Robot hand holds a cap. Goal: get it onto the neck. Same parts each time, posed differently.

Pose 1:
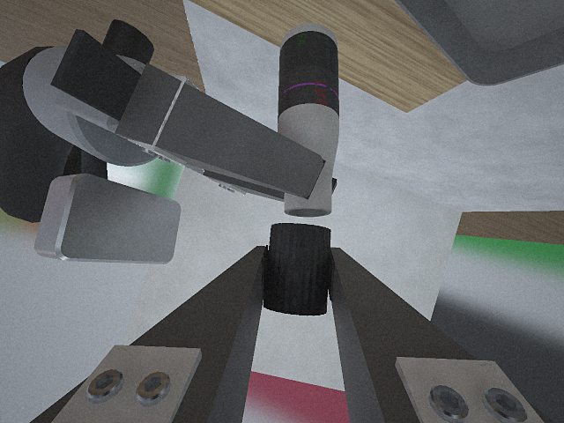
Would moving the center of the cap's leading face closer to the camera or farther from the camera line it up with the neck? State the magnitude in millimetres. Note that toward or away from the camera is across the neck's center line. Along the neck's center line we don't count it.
Closer, 1.9 mm

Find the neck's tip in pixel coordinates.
(307, 212)

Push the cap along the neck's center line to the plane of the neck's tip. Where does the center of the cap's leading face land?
(300, 213)

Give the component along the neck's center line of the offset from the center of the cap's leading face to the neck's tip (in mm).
6.0 mm

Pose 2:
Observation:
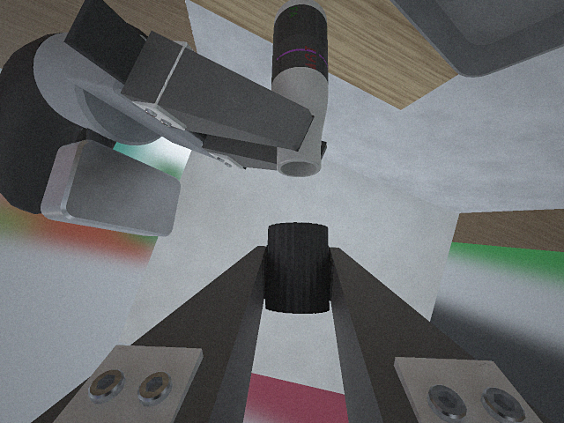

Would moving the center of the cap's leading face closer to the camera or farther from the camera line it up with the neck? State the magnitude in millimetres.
0.0 mm

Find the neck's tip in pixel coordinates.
(298, 169)

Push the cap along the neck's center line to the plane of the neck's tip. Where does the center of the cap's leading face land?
(298, 169)

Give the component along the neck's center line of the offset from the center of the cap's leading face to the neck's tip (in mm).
25.6 mm

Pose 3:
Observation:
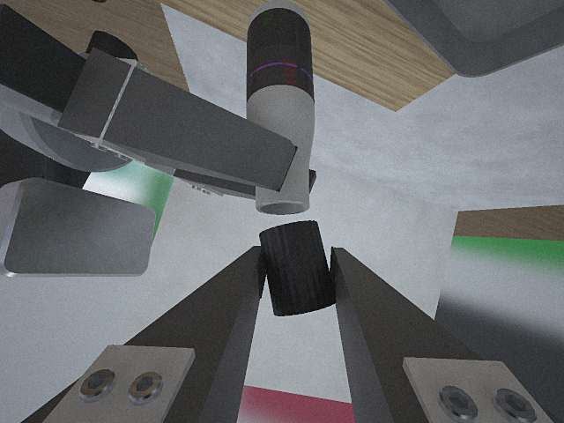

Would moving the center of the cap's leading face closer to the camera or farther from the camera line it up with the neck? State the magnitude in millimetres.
Closer, 15.0 mm

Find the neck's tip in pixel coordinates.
(282, 209)

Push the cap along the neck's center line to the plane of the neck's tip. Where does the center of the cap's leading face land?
(287, 217)

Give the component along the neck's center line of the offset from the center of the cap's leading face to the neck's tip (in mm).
4.6 mm

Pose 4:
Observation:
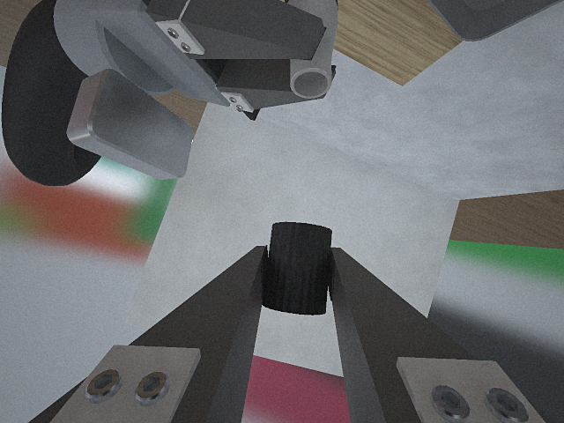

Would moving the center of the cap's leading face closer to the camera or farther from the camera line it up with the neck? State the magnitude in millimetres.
Closer, 0.6 mm

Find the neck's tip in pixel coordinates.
(310, 85)

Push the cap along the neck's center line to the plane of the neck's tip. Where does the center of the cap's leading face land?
(303, 86)

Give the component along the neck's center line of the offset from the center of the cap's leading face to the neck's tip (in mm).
67.3 mm

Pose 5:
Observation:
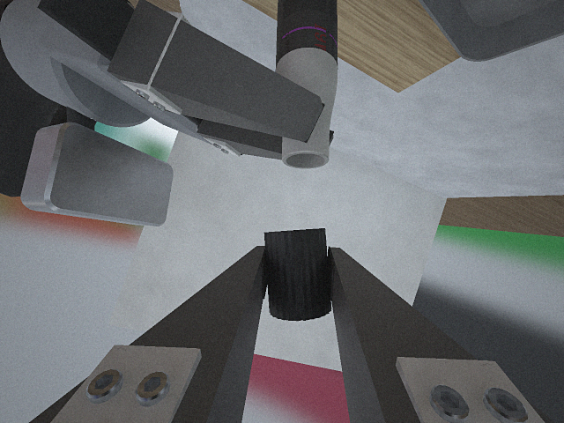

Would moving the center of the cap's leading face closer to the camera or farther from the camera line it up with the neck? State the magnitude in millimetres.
Closer, 2.1 mm

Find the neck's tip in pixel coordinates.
(305, 161)

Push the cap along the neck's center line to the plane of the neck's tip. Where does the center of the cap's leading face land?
(295, 163)

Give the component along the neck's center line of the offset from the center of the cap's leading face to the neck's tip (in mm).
28.0 mm

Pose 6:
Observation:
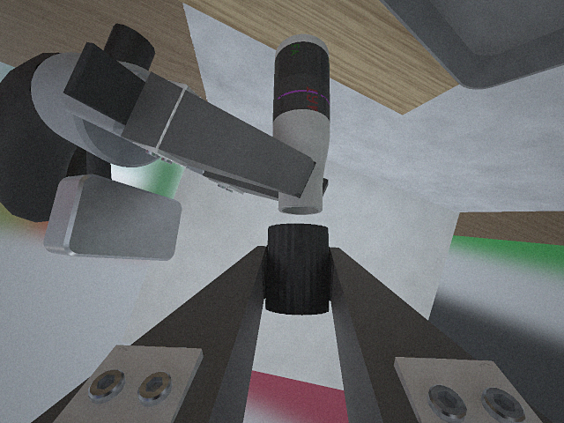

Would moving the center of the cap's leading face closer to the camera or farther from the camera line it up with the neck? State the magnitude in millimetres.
Farther, 4.8 mm

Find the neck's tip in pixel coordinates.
(300, 210)

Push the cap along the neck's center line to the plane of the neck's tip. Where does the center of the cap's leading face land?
(298, 208)

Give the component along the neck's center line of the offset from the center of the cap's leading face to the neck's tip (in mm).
8.2 mm

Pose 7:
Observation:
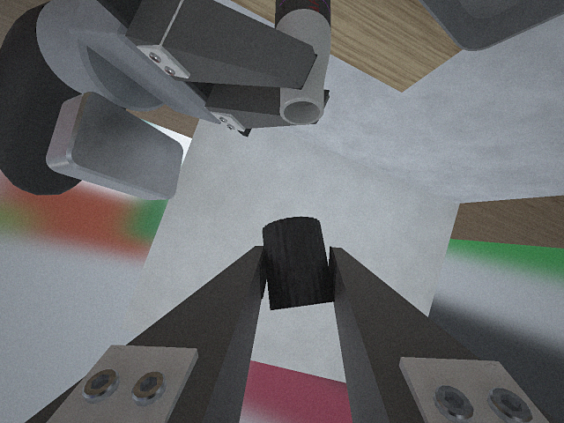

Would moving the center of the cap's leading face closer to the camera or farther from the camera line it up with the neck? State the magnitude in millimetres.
Closer, 5.8 mm

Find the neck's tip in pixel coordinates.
(301, 113)

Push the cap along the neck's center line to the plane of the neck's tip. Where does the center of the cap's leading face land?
(293, 121)

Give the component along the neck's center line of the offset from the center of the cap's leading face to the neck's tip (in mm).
49.5 mm

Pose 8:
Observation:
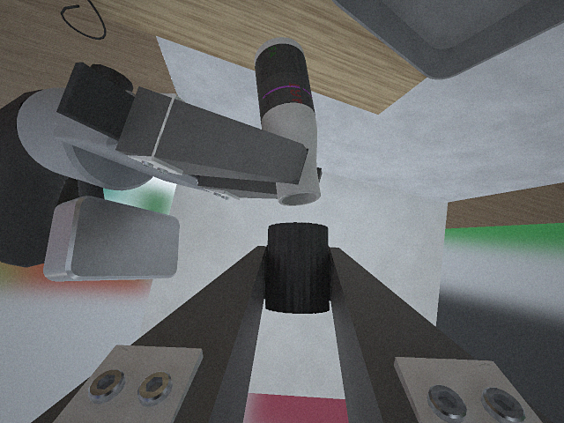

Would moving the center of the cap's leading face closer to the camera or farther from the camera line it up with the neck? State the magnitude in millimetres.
Farther, 5.2 mm

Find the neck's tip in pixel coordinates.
(299, 199)

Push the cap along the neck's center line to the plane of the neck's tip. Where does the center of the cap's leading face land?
(293, 196)

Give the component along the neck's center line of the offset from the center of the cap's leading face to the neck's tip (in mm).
13.7 mm
